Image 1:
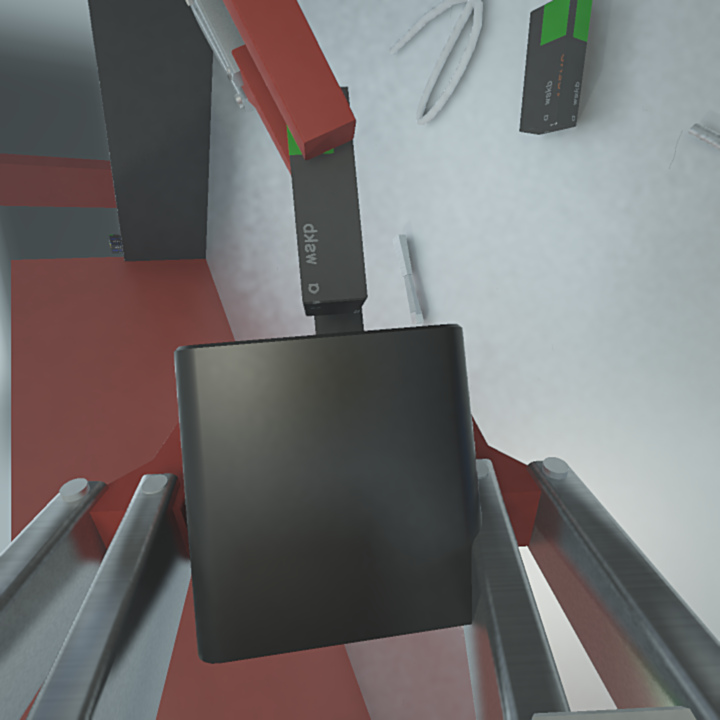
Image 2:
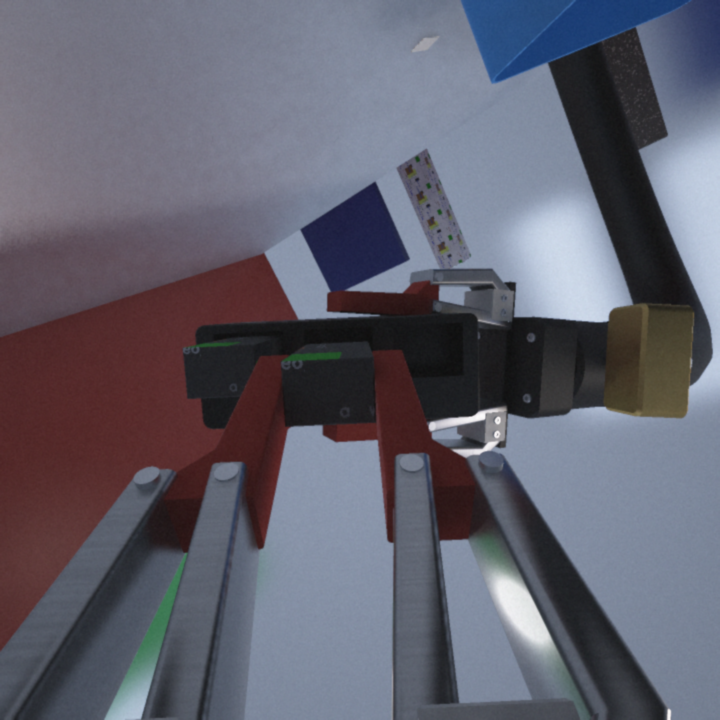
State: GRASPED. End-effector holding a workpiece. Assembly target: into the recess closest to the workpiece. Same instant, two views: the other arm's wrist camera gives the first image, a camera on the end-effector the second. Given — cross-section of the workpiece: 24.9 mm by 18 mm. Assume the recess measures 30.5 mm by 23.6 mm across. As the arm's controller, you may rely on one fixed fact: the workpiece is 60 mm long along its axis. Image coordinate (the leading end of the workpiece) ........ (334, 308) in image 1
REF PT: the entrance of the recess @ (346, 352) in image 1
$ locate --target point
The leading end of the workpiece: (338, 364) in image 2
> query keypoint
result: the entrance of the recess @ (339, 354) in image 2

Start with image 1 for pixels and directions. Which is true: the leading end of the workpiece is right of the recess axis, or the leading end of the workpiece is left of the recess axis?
left
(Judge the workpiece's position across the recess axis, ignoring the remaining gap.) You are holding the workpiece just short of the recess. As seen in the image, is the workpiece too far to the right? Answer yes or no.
No
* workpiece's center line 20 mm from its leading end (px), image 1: (328, 243)
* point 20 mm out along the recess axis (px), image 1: (340, 286)
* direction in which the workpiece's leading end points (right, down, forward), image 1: [0.09, 1.00, -0.03]
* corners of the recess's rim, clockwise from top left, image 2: (303, 329), (372, 326), (375, 379), (306, 382)
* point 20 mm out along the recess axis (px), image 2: (337, 360)
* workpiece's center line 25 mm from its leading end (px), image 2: (335, 373)
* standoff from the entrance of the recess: 13 mm
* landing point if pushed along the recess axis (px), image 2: (339, 360)
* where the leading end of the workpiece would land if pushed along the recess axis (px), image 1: (338, 352)
